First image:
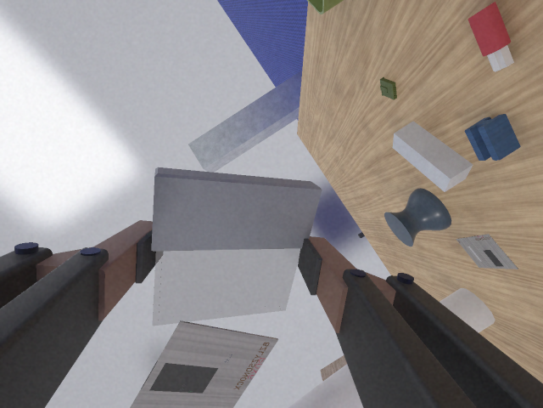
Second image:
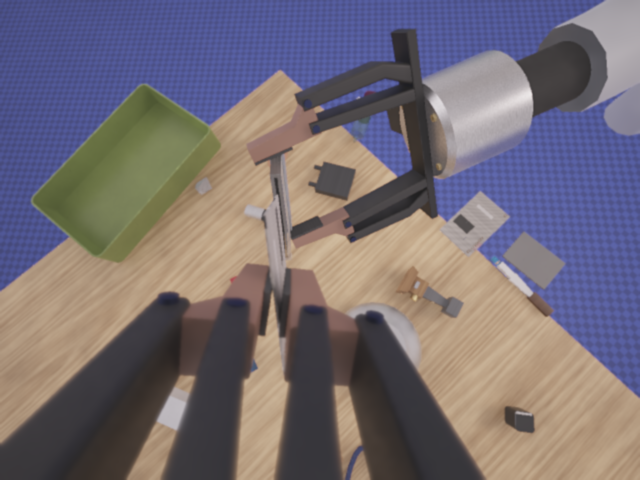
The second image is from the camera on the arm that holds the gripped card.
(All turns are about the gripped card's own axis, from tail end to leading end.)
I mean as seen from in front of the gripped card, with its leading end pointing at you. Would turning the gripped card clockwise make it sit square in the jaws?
no

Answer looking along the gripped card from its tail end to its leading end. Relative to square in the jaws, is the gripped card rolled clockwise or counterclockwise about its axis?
counterclockwise

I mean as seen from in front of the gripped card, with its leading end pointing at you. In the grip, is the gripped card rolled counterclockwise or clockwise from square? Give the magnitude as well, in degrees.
clockwise, 13 degrees

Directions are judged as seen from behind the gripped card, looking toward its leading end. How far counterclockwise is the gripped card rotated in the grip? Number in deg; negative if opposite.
+13
